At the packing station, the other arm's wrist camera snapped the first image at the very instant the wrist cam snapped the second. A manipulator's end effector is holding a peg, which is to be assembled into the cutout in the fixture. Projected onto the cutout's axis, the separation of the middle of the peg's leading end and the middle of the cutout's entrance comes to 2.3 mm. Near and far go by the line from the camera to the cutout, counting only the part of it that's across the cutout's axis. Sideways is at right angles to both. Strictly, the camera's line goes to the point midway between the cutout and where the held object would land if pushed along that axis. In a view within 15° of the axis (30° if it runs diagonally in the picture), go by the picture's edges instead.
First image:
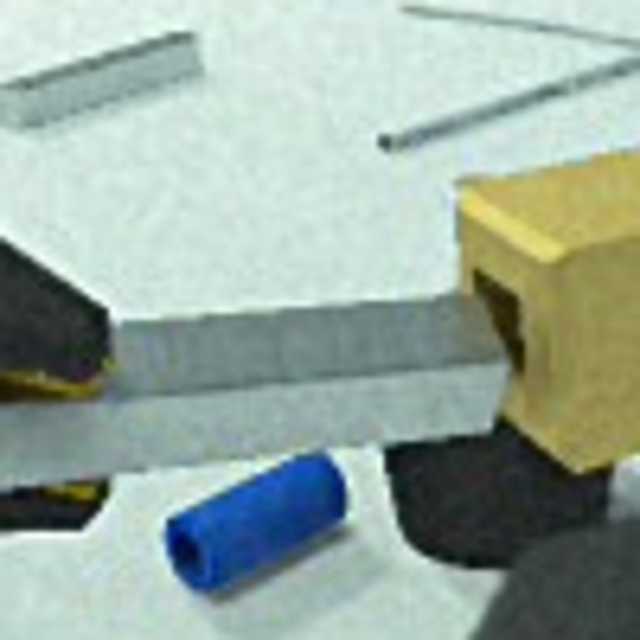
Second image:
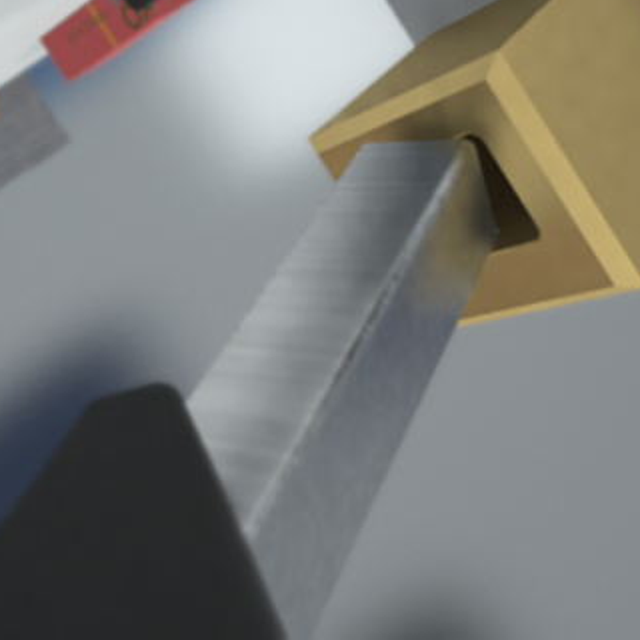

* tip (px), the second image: (428, 192)
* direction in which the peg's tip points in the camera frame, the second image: [0.49, -0.54, 0.68]
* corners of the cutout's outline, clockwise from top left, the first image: (471, 265), (520, 299), (525, 400), (477, 362)
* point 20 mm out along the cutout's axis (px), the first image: (334, 375)
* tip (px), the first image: (483, 361)
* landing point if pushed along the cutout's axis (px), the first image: (502, 356)
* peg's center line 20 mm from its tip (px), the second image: (352, 325)
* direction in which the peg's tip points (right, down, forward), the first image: [0.90, -0.02, 0.43]
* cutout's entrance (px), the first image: (498, 331)
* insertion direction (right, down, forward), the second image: [0.63, -0.48, 0.62]
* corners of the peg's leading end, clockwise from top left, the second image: (357, 143), (473, 138), (500, 241), (388, 239)
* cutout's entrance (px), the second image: (459, 202)

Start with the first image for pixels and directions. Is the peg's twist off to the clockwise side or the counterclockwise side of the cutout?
clockwise

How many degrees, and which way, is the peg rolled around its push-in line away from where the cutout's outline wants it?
21.9° clockwise.
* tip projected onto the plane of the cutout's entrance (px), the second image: (439, 180)

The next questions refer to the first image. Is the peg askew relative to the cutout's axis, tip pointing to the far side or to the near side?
near side
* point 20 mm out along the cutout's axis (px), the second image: (356, 317)

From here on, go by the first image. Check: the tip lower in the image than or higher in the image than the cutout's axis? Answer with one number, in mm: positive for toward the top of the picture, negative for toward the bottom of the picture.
-2.9

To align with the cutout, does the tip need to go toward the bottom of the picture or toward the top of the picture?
up

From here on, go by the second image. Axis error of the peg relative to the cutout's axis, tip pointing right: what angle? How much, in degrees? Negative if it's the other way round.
-8.8

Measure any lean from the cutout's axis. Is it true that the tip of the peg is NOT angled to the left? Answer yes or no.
no
